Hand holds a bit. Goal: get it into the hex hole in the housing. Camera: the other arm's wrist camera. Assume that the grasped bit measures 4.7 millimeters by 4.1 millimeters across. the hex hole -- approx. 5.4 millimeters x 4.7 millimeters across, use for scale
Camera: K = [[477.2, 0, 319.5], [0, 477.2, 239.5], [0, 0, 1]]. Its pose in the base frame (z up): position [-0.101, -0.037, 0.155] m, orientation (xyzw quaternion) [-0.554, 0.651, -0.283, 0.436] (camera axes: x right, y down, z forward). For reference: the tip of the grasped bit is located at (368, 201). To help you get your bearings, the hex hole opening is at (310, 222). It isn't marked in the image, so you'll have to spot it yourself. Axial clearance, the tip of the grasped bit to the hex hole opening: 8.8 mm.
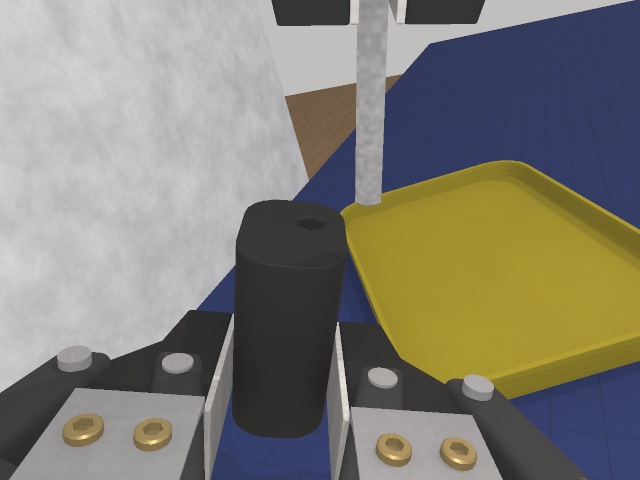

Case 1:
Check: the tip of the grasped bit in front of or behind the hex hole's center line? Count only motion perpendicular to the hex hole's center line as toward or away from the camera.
In front

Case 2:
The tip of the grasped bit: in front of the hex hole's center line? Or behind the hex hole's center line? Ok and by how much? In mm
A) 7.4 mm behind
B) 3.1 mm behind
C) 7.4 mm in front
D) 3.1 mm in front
C

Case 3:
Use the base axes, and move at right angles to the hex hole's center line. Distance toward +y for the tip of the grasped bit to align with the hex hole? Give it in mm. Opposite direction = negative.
+8.0

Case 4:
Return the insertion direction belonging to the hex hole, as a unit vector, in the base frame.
[0.00, 0.35, -0.94]

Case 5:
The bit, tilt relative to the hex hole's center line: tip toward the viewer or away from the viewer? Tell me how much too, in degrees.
Away, 1 deg

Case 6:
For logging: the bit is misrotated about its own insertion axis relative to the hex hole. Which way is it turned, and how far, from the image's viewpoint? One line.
clockwise 7 degrees

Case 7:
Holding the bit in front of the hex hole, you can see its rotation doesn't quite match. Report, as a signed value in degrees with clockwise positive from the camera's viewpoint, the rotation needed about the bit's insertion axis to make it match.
-7 degrees

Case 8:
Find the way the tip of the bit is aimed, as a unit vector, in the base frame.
[0.01, 0.23, -0.97]

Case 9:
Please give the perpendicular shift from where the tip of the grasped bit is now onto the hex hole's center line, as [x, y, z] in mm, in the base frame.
[8.3, 8.0, 3.0]

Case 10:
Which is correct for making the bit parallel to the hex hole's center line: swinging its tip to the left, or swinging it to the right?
Left

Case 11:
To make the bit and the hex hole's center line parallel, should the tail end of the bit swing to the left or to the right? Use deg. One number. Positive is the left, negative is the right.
-7
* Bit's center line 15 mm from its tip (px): (370, 107)
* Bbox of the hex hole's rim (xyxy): [297, 216, 323, 228]
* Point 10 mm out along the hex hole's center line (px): (316, 171)
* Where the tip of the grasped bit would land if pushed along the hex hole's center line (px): (360, 248)
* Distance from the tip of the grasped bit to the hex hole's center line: 11.9 mm
